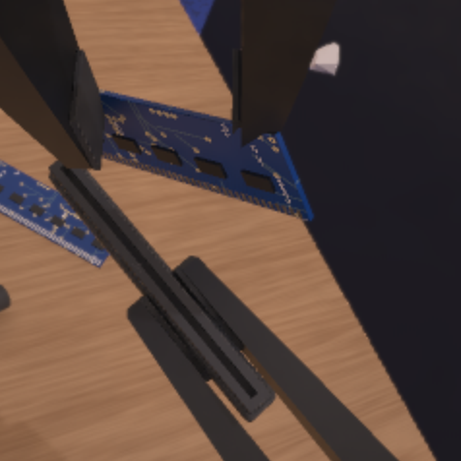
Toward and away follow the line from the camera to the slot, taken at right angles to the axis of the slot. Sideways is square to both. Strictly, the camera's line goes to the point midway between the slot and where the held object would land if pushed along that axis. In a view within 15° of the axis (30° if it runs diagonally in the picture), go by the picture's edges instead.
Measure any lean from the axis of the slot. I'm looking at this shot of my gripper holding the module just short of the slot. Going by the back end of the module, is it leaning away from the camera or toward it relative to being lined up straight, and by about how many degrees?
Away from the camera, 25°
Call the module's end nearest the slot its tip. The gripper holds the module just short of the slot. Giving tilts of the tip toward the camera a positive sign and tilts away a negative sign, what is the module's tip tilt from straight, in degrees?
+25°
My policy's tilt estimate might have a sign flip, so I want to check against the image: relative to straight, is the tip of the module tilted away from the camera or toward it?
The tip is tilted toward the camera.
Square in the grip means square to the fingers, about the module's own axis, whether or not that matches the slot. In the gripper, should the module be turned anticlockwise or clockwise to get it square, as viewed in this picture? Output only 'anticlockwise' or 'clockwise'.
anticlockwise
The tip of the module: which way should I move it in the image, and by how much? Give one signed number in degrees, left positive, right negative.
9°
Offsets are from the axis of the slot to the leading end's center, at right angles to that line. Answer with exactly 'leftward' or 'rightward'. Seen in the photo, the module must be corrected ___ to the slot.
leftward
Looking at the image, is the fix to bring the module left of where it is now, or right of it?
The fix is to bring it left.
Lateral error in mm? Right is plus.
13.7 mm
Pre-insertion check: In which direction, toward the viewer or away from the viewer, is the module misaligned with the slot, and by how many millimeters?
Away from the viewer, 17.5 mm
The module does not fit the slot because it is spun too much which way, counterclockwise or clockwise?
counterclockwise
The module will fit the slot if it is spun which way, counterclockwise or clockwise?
clockwise
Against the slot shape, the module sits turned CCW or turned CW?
CCW
